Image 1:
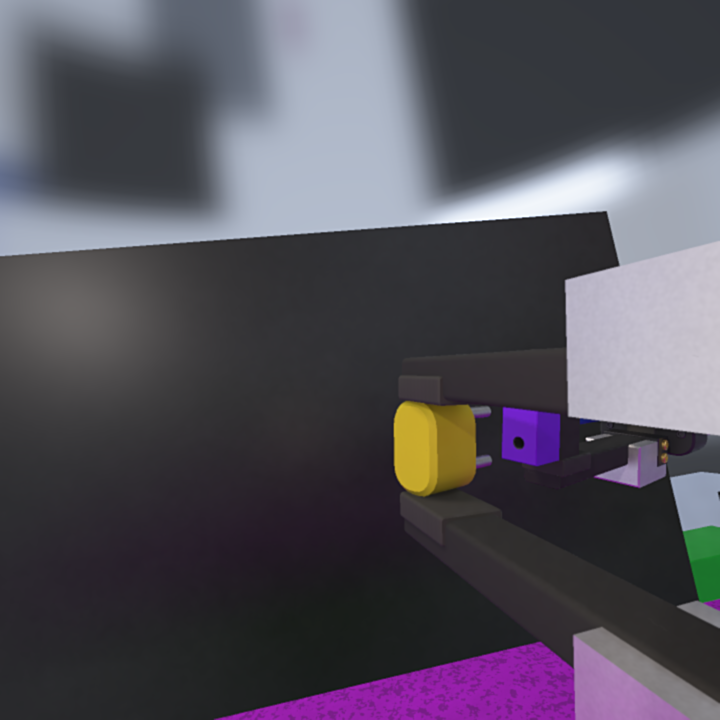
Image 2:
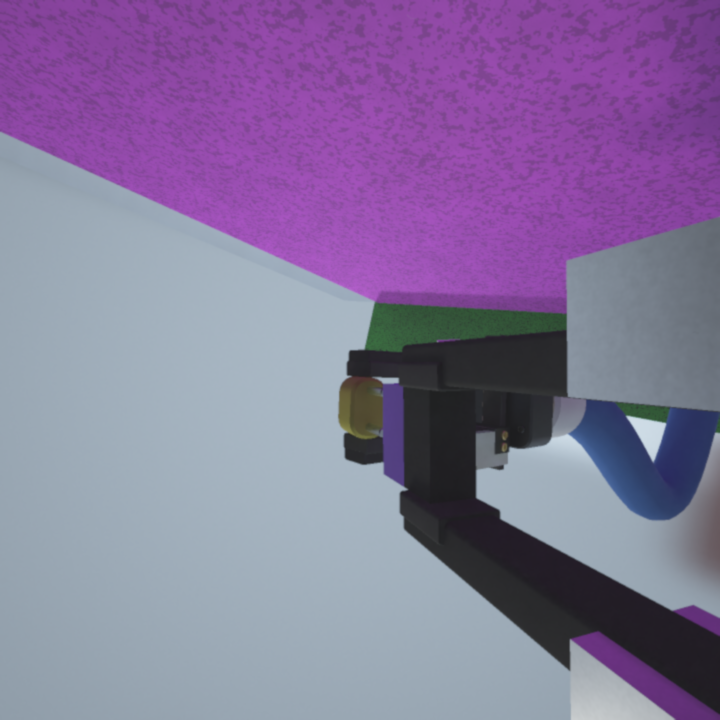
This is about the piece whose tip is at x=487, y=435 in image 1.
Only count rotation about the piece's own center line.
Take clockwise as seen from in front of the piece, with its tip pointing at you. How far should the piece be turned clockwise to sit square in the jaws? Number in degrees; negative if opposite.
0.0
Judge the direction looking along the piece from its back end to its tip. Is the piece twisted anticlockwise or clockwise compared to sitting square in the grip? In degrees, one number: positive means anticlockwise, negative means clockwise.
0.0
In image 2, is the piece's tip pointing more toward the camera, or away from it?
Toward
